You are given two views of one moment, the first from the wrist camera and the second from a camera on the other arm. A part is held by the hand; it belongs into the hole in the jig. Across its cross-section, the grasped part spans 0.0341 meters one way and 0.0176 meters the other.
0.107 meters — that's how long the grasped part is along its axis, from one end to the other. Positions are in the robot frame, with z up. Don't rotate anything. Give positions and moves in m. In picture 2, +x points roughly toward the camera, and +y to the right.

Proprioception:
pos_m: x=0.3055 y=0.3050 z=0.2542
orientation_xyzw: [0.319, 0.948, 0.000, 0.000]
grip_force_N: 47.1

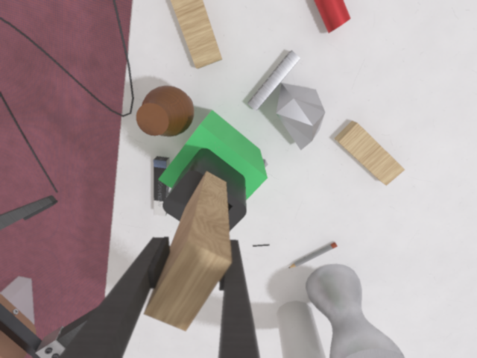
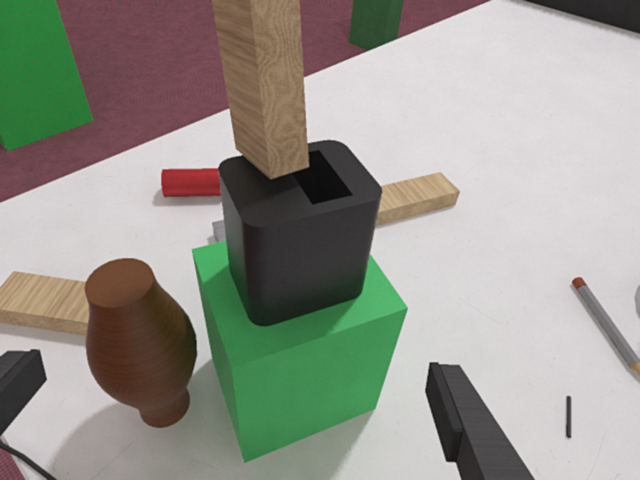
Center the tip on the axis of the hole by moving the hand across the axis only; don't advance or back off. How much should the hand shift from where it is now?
x=0.0089 y=0.0185 z=0.0000
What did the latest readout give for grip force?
47.1 N
